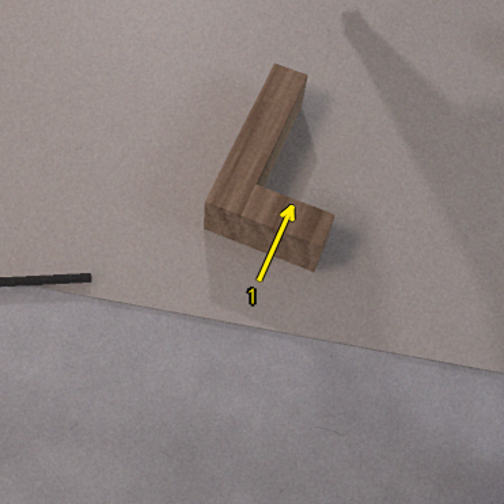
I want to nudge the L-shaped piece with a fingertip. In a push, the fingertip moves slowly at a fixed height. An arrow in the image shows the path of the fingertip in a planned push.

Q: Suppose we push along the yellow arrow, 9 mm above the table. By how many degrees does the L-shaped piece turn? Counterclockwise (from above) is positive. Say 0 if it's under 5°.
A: 25

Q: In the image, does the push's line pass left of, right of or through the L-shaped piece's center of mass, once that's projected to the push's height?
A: Right of it

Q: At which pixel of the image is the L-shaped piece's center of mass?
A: (265, 173)

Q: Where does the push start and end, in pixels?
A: From (259, 279) to (291, 207)
